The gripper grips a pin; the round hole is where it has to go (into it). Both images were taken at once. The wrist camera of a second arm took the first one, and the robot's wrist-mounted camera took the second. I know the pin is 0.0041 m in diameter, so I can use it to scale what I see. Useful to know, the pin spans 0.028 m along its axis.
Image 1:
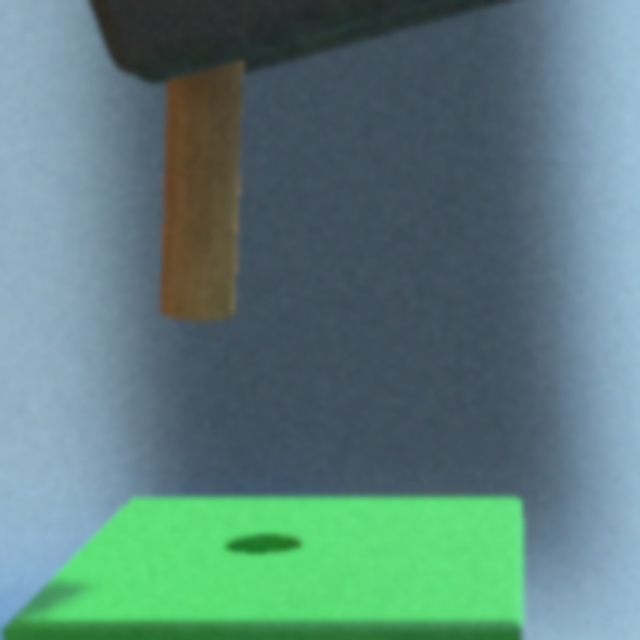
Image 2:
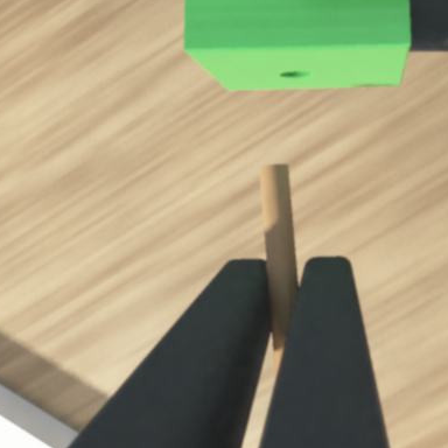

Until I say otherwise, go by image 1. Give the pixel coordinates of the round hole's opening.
(262, 543)

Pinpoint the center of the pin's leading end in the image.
(196, 313)

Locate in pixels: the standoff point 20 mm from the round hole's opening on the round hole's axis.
(256, 179)

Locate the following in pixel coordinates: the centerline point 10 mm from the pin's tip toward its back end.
(203, 135)

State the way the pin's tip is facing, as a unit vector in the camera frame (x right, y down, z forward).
[-0.07, 0.98, 0.21]

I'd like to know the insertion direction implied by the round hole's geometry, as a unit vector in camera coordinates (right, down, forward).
[0.00, 0.99, 0.12]

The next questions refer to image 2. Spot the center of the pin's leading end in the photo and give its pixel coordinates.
(273, 166)

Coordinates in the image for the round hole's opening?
(296, 75)

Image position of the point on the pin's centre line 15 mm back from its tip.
(282, 274)

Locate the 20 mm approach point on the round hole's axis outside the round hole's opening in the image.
(297, 220)

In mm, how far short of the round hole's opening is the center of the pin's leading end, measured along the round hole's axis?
12.4 mm

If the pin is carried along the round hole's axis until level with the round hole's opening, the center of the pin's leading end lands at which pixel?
(273, 81)

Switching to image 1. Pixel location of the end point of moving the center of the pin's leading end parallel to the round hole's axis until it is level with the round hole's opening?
(201, 527)

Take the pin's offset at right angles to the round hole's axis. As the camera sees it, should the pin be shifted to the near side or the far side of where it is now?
the near side

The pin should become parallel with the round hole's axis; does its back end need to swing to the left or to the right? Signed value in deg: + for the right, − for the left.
-3

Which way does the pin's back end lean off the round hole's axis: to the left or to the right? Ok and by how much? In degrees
3° right

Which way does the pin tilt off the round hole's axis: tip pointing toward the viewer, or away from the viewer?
Away

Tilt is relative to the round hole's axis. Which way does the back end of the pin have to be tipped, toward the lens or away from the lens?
Away from the lens

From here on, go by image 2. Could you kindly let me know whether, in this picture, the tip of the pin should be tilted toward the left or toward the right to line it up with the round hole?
The tip should be tilted toward the right.

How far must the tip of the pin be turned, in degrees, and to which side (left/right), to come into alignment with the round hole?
4 degrees, right
